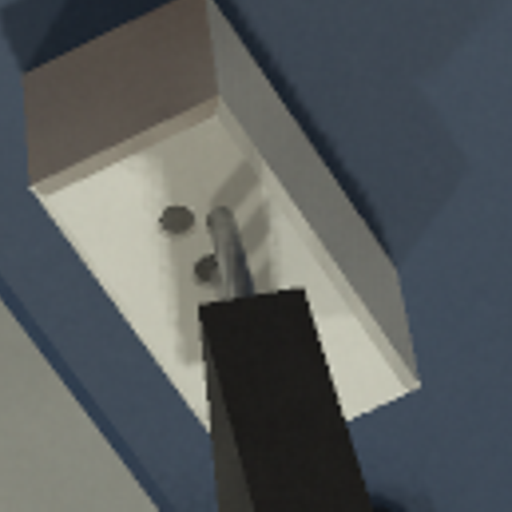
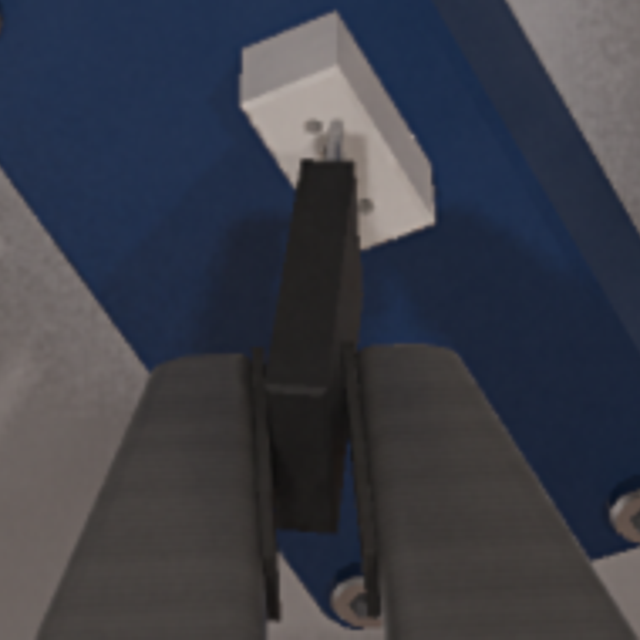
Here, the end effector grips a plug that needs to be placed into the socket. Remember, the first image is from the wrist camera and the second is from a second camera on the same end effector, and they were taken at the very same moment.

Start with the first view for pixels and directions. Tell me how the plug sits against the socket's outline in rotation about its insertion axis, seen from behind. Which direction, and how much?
Clockwise, 24 degrees

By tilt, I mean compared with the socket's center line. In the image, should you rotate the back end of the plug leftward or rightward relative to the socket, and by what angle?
Leftward, 6°

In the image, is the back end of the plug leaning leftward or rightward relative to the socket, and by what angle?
Rightward, 6°

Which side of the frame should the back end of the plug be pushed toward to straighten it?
Left
